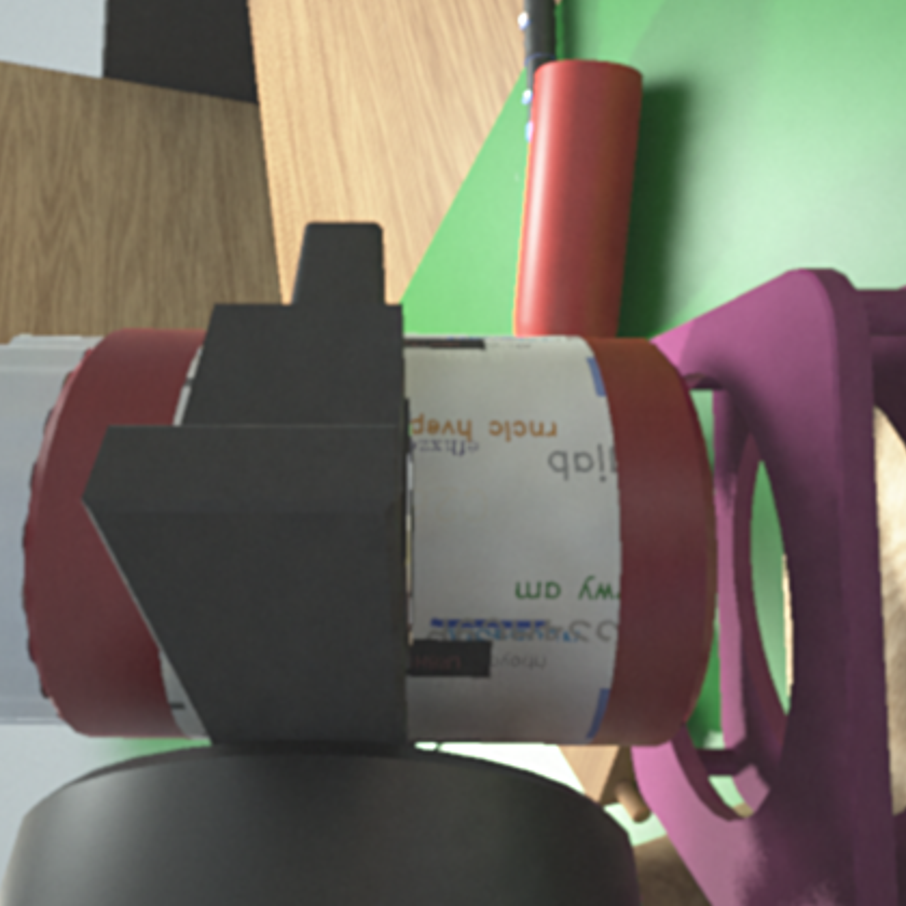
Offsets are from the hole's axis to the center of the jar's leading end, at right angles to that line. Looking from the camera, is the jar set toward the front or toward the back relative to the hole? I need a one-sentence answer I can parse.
It is set toward the front.
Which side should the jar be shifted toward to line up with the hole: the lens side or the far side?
the far side
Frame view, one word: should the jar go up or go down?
down
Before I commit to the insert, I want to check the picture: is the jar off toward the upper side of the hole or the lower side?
It's off toward the upper side in the picture.
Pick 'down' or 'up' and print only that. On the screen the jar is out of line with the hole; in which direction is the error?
up
